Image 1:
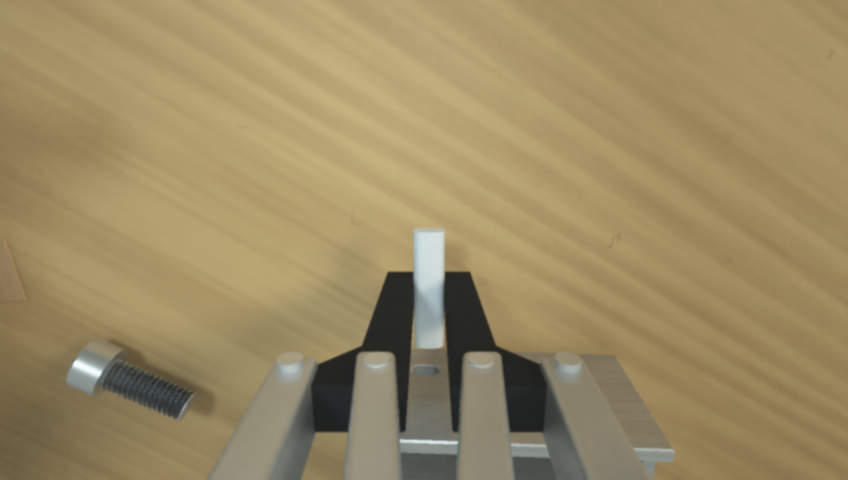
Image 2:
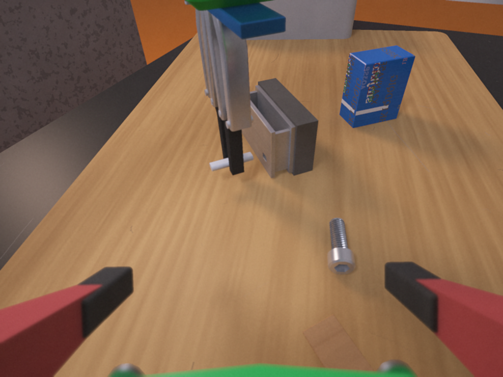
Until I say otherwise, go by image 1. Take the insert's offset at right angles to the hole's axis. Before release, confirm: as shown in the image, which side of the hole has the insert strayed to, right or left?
Right

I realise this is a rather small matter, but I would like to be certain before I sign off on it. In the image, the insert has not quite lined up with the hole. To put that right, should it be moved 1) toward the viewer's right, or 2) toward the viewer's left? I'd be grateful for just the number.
2

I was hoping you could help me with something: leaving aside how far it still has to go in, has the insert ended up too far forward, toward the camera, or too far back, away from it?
forward
